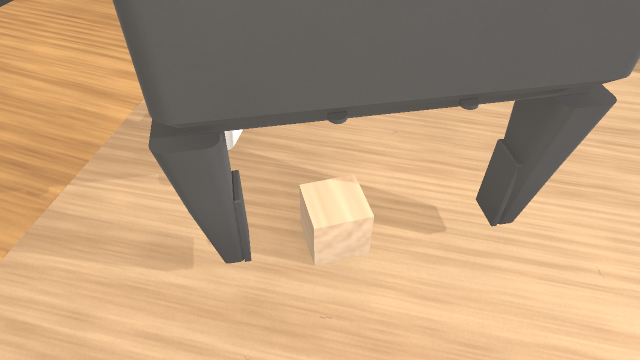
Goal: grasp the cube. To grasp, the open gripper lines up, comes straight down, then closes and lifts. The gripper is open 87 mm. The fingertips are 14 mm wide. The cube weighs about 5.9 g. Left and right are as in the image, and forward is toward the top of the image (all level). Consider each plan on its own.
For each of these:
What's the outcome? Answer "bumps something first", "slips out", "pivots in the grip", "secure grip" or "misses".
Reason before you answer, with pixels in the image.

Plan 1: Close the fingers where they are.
Open fingertips: (250, 245) and (482, 213)
Their height above the table: 12 mm
Way in: clear.
The fingers overlap it by 10 mm from their tips.
Width at the pads: 22 mm
Once gripped, the pads press on it head-on.
Weight: about 5.9 g
Center of mass: (334, 219), 7 mm horizontally from the middle of where it's gripped
The pads can hold that.
Answer: secure grip

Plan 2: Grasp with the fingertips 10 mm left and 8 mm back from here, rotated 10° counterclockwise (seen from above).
Open fingertips: (219, 282) and (450, 214)
Their height above the table: 12 mm
Way in: clear.
The fingers overlap it by 10 mm from their tips.
Width at the pads: 21 mm
Once gripped, the pads press on it head-on.
Weight: about 5.9 g
Center of mass: (334, 219), 10 mm horizontally from the middle of where it's gripped
The pads can hold that.
Answer: secure grip
